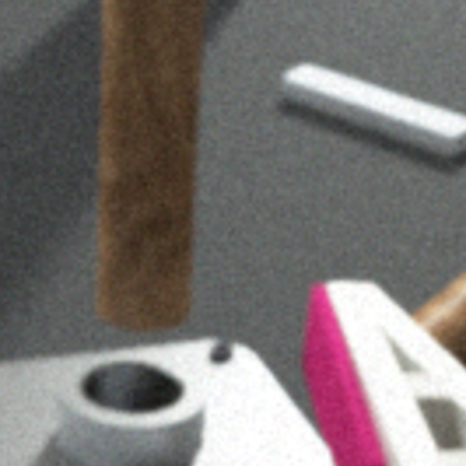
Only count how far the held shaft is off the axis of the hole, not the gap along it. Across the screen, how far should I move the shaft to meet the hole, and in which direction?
1.3 mm to the left
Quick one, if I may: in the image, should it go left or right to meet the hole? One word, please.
left
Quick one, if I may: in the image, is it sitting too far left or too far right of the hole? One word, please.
right
